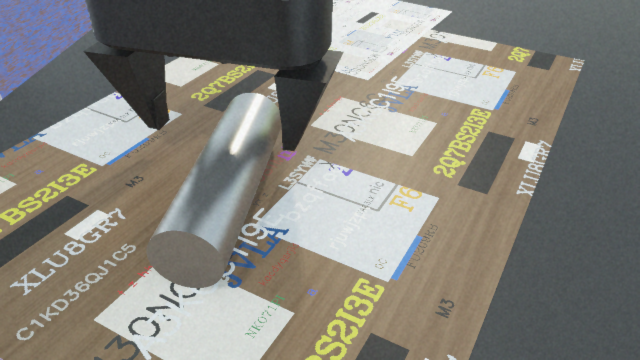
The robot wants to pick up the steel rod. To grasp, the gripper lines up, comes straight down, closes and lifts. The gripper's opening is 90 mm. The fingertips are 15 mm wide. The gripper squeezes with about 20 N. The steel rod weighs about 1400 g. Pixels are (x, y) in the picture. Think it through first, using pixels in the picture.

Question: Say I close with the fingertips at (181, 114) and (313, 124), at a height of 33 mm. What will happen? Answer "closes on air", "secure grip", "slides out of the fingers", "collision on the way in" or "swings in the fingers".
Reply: Way in: clear.
The fingers overlap it by 7 mm from their tips.
They meet a corner or a slope.
That's too steep for friction to hold.
Answer: slides out of the fingers
